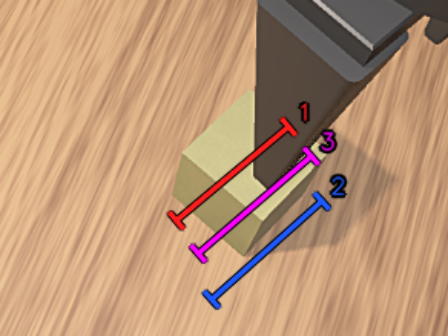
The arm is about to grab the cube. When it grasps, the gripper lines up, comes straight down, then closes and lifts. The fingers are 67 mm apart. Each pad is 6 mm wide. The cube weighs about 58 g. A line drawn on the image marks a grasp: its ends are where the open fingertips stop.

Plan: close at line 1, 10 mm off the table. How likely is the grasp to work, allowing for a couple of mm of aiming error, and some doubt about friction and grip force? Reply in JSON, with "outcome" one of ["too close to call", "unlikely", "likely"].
{"outcome": "likely"}
